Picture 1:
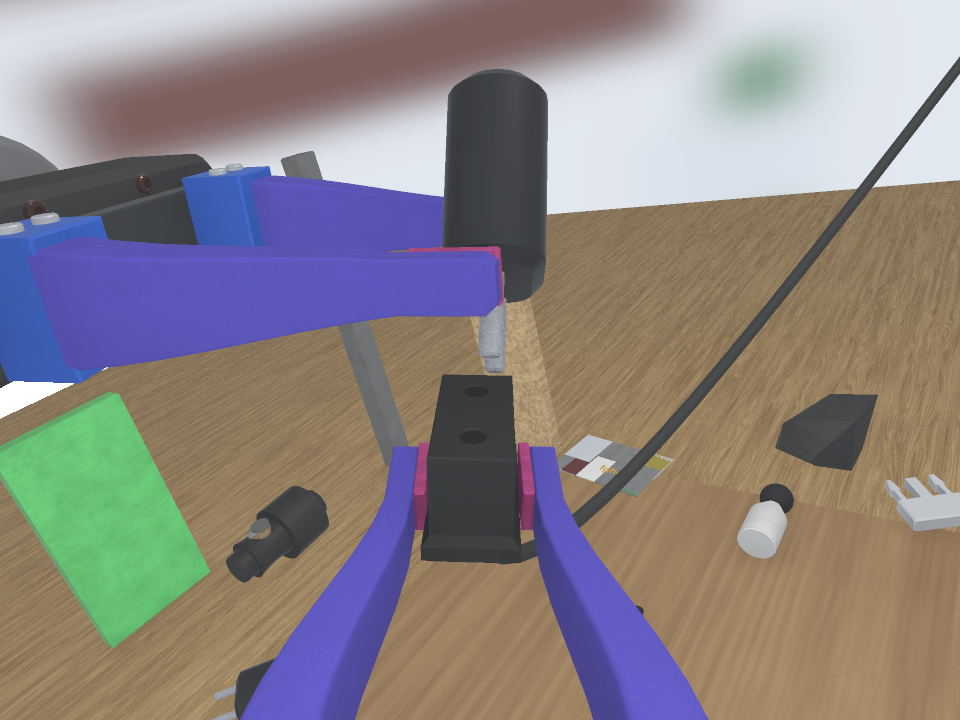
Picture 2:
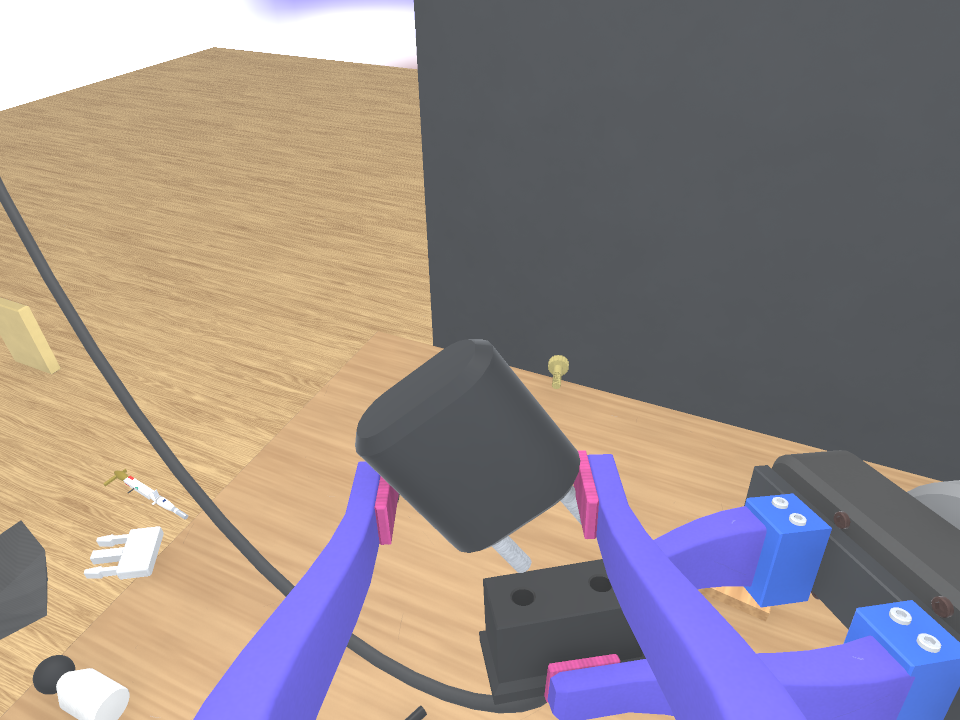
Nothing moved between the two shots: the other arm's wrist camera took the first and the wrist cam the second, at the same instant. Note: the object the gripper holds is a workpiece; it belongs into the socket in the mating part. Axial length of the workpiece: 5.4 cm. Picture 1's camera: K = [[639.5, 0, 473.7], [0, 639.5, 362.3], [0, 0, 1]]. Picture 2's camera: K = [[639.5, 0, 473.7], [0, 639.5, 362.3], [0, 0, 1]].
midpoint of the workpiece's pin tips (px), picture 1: (492, 364)
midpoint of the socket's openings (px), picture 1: (474, 411)
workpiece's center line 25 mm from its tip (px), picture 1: (495, 243)
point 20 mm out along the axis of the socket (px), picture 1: (475, 319)
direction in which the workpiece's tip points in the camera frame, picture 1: [-0.03, 0.99, -0.16]
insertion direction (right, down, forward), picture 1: [0.00, 0.91, 0.41]
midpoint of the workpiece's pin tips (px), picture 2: (557, 544)
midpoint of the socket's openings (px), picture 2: (562, 589)
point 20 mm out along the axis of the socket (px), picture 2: (563, 521)
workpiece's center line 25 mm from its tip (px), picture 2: (496, 478)
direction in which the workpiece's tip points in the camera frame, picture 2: [0.58, 0.70, 0.42]
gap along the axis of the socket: 10.4 mm
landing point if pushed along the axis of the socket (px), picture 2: (557, 578)
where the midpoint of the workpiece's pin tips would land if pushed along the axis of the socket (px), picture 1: (491, 411)

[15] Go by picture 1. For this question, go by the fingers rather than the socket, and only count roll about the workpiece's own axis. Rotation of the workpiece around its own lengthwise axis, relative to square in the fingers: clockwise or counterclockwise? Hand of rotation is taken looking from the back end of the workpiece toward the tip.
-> counterclockwise

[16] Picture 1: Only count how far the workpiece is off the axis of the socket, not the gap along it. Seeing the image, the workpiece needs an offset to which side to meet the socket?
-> The left

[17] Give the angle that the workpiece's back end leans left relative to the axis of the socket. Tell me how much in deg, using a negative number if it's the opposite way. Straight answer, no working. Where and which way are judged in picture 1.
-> -1

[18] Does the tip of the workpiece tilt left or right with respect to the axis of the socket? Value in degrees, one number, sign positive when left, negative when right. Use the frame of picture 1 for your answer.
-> 1

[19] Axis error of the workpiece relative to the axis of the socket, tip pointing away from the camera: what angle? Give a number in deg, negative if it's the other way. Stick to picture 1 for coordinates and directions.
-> -33

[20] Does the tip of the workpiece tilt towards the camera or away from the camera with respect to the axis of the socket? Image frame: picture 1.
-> towards
